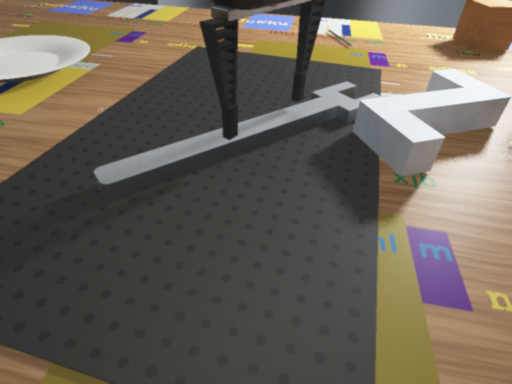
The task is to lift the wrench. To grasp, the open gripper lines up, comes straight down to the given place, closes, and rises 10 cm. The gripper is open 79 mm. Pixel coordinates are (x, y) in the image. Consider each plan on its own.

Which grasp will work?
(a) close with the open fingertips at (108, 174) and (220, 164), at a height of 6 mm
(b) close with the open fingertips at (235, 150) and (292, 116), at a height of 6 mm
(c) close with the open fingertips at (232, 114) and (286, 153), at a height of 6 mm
(c)
